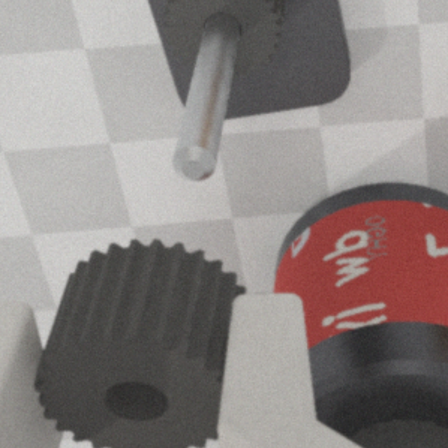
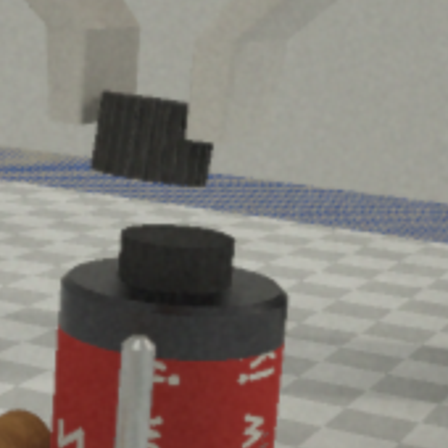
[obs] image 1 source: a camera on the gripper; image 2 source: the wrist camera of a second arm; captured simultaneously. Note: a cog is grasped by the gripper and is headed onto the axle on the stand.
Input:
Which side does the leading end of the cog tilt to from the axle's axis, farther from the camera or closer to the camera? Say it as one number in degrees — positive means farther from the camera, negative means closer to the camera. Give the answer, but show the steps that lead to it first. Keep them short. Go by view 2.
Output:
If it were straight, the cog would be seen about 81° from end-on
It's seen about 85° from end-on
Its tail end leans 85 - 81 = 4° farther from the camera, so its leading end points closer to the camera
=> -4
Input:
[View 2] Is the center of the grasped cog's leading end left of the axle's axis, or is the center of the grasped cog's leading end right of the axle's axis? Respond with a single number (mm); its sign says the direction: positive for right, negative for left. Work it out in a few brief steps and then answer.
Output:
Leading end at (148, 177), axle at (139, 337)
Gap along the axis ≈ 33.6 mm
Pushed straight on, it lands at (135, 339)
Its miss has a component of 3.4 px left
Scale that way ≈ 4.92 px/mm
Offset = 3.4 / 4.92 = 0.7 mm
=> -0.7
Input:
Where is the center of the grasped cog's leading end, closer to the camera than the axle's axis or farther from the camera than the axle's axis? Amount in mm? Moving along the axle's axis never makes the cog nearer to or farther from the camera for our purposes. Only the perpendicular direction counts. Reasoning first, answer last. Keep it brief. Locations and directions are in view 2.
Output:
View 2: leading end at (148, 177), axle at (139, 337)
View 1: leading end at (159, 303), axle at (192, 169)
Let g be the gap along the axis, d the offset away from view 2's camera, and s the offset to the right in view 2
s ≈ -0.7 mm
In view 2 it looks 32.0 mm out along the axis: 0.96 g + 0.26 d = 32.0
In view 1 it looks -0.6 mm across the axis (right is positive): 0.68 d - 0.73 s = -0.6
Solving: g = 33.8 mm, d = -1.6 mm
=> Closer, 1.6 mm
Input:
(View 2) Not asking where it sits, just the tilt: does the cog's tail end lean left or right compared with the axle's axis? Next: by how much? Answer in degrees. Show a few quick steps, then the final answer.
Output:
Leading end at (148, 177)
10 mm back along its center line: (156, 127)
If it were straight, that would be at (151, 127)
The difference has a component of 4.6 px right
At about 5.1 px/mm, that's 4.6 / 5.1 = 0.9 mm
Its tail end leans asin(0.9 / 10) = 5° that way, so its leading end points left
=> Right, 5°
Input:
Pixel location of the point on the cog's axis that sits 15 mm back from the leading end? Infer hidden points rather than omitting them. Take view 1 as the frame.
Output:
(137, 398)
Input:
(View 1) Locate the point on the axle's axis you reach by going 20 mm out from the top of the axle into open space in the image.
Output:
(176, 248)
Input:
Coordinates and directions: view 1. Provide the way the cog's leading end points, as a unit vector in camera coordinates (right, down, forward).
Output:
[-0.04, -0.65, 0.76]
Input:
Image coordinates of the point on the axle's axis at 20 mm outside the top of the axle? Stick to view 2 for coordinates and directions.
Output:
(146, 242)
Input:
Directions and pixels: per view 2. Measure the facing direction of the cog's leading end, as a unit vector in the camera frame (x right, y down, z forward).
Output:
[-0.14, 0.97, 0.17]
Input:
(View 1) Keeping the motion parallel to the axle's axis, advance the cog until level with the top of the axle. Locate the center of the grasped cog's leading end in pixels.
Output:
(190, 160)
